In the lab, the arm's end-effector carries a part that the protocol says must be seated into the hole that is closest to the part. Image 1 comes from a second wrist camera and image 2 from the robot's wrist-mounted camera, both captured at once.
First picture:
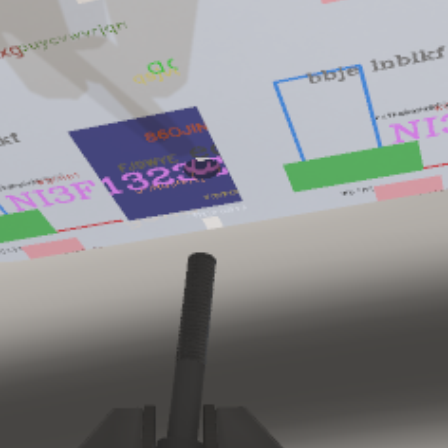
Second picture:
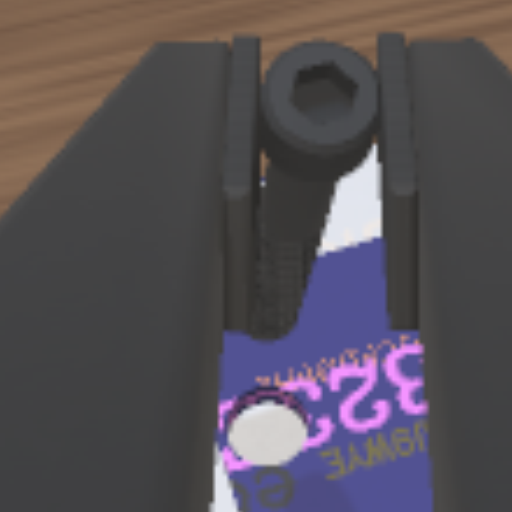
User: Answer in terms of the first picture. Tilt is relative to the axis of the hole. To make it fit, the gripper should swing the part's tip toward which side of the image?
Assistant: Left
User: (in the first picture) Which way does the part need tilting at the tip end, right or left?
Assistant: Left
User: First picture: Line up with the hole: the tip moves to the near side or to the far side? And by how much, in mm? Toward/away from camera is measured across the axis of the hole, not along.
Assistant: near side, 2.5 mm
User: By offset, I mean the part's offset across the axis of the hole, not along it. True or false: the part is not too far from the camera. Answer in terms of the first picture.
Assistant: False
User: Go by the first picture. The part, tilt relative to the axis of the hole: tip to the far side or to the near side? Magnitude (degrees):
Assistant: far side, 1°
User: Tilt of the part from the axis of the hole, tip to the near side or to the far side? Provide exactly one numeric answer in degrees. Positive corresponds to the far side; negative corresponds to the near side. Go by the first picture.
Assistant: 1
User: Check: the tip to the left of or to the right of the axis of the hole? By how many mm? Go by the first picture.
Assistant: left, 0.2 mm
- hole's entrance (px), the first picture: (202, 168)
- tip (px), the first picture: (202, 259)
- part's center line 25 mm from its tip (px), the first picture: (182, 431)
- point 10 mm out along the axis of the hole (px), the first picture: (203, 231)
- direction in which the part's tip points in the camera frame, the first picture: [0.10, -0.88, 0.46]
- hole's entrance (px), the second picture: (267, 425)
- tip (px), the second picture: (265, 311)
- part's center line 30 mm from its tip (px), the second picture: (322, 100)
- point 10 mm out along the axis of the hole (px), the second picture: (263, 369)
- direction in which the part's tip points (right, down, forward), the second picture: [-0.11, 0.51, 0.85]
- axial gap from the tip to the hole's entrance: 12.9 mm
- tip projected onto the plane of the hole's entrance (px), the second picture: (270, 386)
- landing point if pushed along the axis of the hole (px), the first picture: (200, 178)
